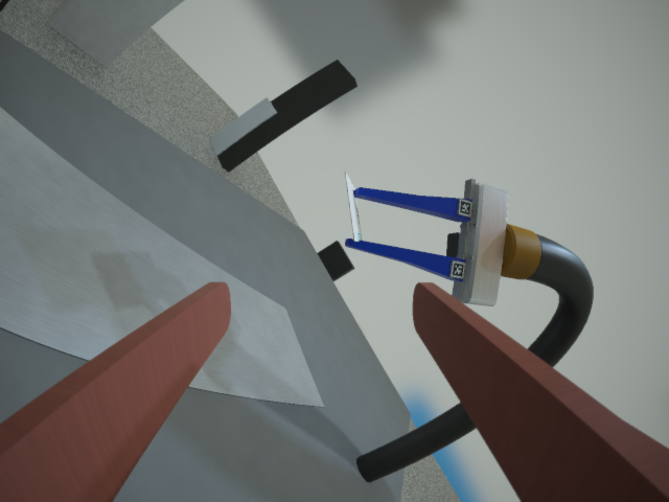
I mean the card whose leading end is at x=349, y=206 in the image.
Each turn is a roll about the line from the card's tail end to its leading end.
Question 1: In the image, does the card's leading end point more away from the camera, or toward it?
Toward

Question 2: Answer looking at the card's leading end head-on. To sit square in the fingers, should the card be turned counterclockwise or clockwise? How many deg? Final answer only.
Clockwise, 16°

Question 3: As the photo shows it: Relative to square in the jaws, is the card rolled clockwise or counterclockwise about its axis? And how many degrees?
Counterclockwise, 16°

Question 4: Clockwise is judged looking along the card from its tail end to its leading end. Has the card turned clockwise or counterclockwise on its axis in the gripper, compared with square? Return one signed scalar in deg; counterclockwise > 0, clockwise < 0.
-16

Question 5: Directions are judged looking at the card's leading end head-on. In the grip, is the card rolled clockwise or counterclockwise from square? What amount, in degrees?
Counterclockwise, 16°
